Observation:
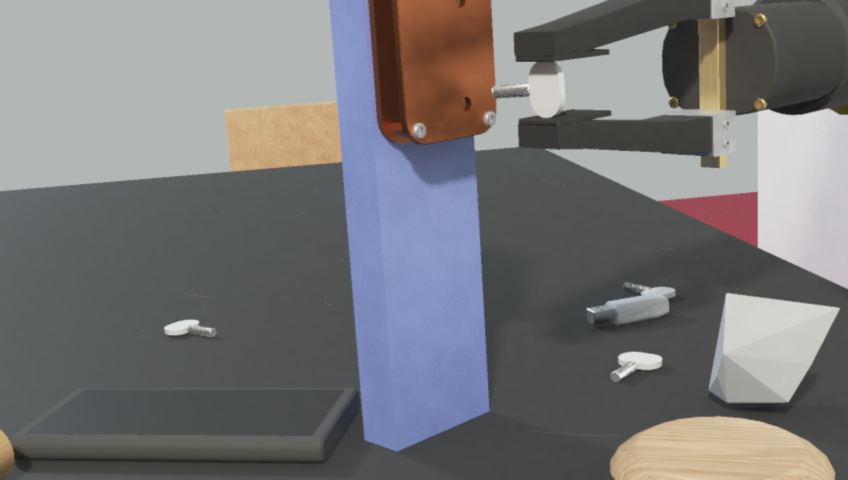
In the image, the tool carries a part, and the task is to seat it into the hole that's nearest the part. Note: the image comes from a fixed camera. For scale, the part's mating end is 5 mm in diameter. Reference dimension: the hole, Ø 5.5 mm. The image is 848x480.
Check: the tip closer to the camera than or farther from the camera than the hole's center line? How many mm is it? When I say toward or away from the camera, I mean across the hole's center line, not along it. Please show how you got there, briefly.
Tip at (495, 91), hole at (466, 104)
Gap along the axis ≈ 9.9 mm
Pushed straight in, it lands at (476, 91)
Its miss has a component of 9.8 px farther from the camera
Scale that way ≈ 1.83 px/mm
Offset = 9.8 / 1.83 = 5.4 mm
So: 5.4 mm farther
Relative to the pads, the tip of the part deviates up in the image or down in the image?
down
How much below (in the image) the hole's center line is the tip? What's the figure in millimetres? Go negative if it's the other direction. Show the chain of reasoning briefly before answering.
Tip at (495, 91), hole at (466, 104)
Gap along the axis ≈ 9.9 mm
Pushed straight in, it lands at (476, 91)
Its miss has a component of 12.7 px up in the image
Scale that way ≈ 2.69 px/mm
Offset = 12.7 / 2.69 = 4.7 mm
So: -4.7
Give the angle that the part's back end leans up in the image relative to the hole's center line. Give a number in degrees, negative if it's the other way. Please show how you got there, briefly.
Tip at (495, 91)
30 mm back along its center line: (558, 88)
If it were straight, that would be at (559, 92)
The difference has a component of 4.7 px up in the image
At about 2.88 px/mm, that's 4.7 / 2.88 = 1.6 mm
Its back end leans asin(1.6 / 30) = 3° that way, so its tip points down in the image
So: 3
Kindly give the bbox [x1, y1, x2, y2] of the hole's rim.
[461, 96, 471, 111]
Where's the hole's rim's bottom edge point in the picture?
(466, 111)
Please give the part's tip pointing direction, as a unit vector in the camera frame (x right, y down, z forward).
[-0.69, -0.05, 0.73]
